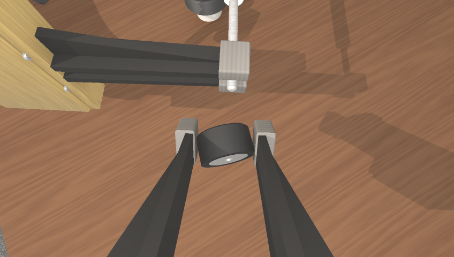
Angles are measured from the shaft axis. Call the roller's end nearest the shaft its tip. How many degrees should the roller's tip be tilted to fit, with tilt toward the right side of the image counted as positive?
14.6°

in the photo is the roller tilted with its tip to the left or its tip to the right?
left

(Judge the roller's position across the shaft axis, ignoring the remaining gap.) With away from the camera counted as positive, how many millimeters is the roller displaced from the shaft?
4 mm

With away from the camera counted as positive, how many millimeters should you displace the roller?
-4 mm

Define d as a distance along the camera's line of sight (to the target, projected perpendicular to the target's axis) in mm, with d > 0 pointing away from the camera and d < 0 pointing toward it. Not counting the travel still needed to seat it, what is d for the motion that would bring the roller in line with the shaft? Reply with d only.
-4

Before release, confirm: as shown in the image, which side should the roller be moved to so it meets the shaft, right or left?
Right

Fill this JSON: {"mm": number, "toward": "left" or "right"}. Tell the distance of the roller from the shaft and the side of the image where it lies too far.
{"mm": 5, "toward": "left"}
